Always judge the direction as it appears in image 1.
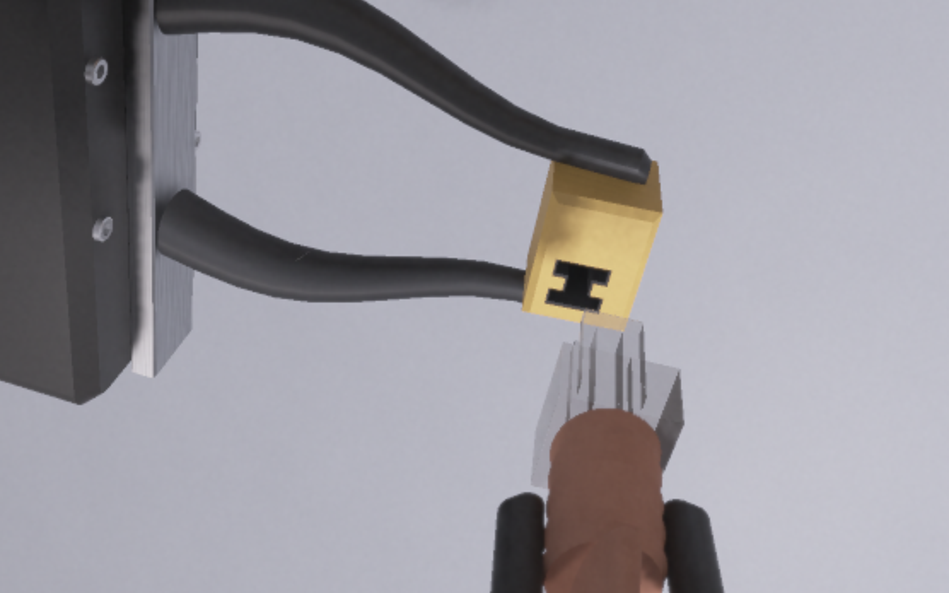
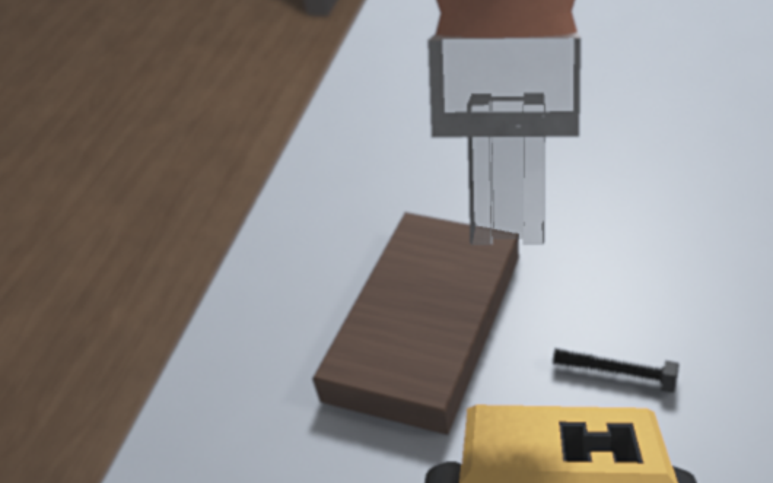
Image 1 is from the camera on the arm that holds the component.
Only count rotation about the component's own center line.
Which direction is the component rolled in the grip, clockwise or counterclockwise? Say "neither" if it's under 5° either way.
clockwise
